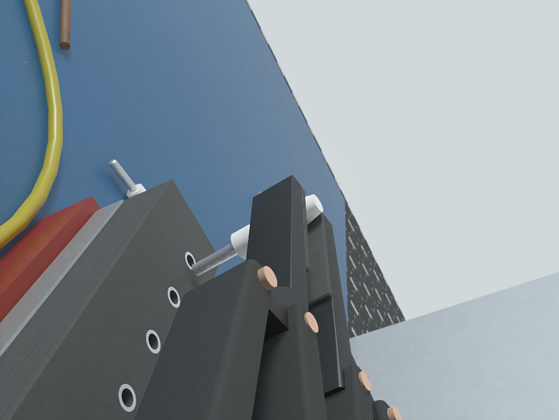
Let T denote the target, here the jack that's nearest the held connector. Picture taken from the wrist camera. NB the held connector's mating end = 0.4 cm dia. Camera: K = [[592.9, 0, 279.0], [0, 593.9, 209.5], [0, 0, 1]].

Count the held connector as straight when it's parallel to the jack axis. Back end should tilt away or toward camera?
away

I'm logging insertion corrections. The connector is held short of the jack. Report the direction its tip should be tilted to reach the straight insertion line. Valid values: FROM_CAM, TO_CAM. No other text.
TO_CAM

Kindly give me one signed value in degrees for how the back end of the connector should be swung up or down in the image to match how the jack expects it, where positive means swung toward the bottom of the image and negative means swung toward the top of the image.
+7°

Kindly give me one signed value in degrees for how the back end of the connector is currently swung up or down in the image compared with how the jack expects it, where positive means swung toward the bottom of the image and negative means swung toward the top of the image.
-7°

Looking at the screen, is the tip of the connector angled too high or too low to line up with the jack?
Too low

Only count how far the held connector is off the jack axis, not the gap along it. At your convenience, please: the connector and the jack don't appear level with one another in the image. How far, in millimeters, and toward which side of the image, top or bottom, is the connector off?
Toward the bottom, 3 mm

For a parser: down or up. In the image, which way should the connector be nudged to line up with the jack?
up

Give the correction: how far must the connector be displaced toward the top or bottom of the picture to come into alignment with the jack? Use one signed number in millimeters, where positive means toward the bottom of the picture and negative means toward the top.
-3 mm

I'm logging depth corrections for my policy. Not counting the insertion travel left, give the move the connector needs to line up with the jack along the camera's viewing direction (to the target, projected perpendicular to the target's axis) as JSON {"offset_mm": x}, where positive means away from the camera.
{"offset_mm": 3}

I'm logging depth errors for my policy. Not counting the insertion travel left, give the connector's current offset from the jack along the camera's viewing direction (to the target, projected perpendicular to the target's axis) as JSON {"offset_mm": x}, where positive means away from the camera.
{"offset_mm": -3}
